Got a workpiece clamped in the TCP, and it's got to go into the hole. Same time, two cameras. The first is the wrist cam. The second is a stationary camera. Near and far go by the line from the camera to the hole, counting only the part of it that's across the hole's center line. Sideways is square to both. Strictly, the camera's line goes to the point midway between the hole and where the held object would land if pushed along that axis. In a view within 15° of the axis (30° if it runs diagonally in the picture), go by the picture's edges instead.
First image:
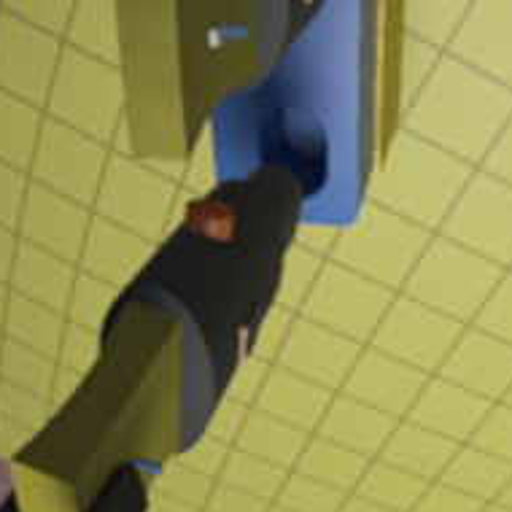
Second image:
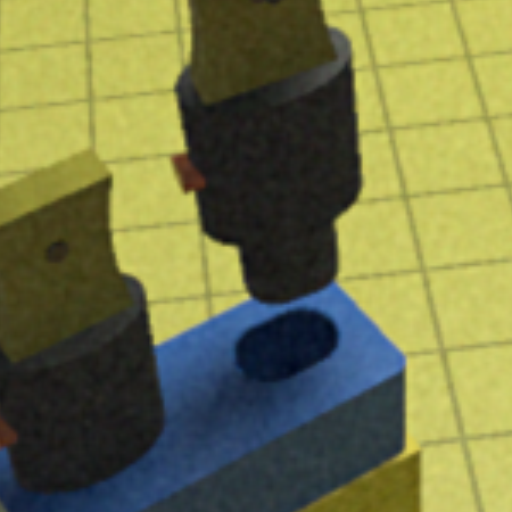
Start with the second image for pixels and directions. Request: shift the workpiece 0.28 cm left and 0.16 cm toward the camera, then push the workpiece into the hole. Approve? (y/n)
No. Tilt the workpiece's tail end 2° right and 5° away from the camera, pivoting on its tip. Roll it 11° counterclockwise, as seen from its tail end. Then make that move, and guide it straight in.

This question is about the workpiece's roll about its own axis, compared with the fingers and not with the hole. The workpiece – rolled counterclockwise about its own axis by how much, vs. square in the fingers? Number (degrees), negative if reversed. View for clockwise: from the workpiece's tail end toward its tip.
-21
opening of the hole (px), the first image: [292, 155]
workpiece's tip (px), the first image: [272, 206]
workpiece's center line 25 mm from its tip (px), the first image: [238, 252]
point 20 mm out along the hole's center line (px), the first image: [274, 189]
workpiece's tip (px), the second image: [292, 275]
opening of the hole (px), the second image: [286, 343]
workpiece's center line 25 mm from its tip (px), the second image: [283, 209]
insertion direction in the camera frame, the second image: [0.06, 0.73, 0.68]
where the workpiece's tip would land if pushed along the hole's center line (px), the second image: [296, 337]
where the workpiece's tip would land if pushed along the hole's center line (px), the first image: [293, 165]
